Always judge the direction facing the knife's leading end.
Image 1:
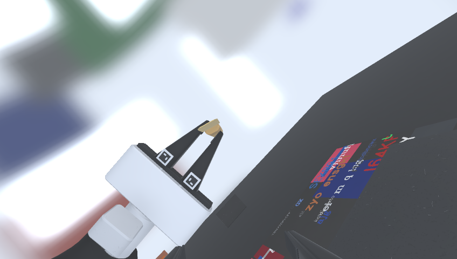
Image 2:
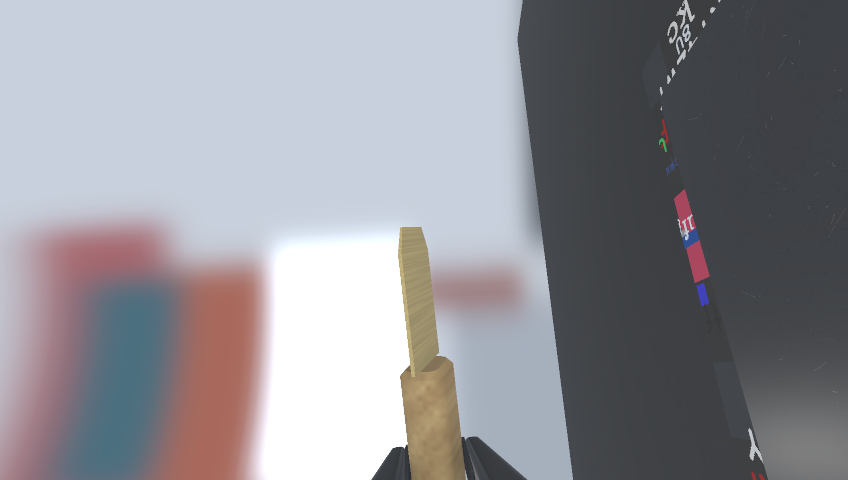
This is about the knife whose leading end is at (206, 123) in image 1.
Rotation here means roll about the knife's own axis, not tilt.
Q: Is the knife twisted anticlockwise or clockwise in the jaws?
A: Clockwise
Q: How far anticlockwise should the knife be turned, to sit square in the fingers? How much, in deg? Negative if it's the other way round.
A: 21
